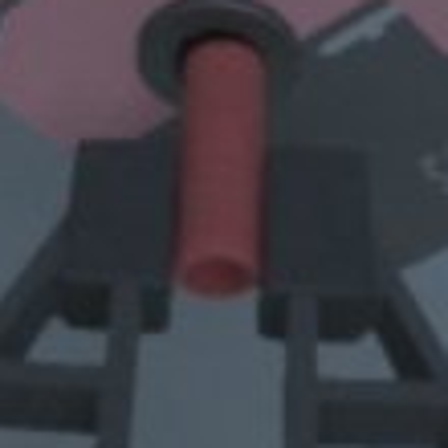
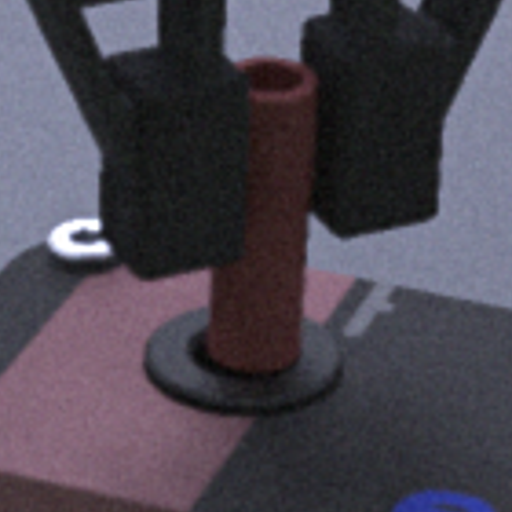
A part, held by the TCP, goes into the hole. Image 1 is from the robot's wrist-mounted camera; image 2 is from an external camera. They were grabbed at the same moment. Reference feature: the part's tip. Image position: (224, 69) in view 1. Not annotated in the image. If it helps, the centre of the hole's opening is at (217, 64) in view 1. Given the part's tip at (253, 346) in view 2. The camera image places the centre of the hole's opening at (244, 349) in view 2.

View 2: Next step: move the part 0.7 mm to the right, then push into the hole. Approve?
Not yet. That move goes the wrong way. Move the part 0.7 mm to the left. Then slide it straight in.
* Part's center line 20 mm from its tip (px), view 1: (218, 243)
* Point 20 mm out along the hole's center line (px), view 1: (208, 233)
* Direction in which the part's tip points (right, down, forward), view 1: [0.07, -0.73, 0.68]
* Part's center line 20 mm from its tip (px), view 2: (267, 118)
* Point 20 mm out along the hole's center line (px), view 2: (250, 118)
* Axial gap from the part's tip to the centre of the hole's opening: 0.3 mm
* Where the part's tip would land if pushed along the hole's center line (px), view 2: (253, 349)
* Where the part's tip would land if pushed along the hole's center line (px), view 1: (224, 67)
